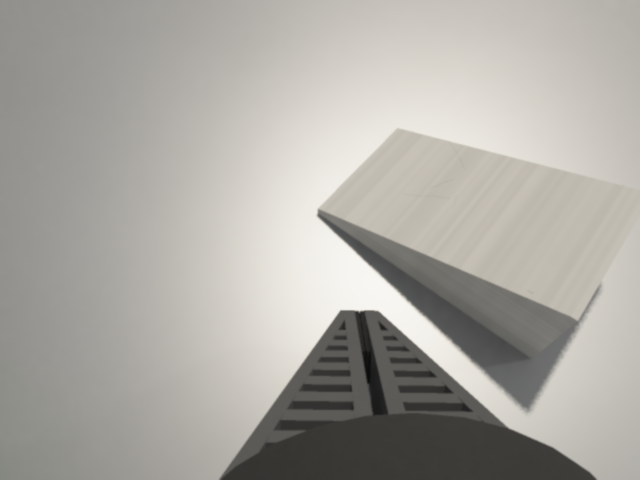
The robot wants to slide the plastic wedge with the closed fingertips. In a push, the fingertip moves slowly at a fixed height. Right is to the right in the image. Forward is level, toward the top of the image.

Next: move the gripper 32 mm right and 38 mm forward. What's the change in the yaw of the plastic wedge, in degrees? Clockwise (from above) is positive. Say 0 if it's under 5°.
19
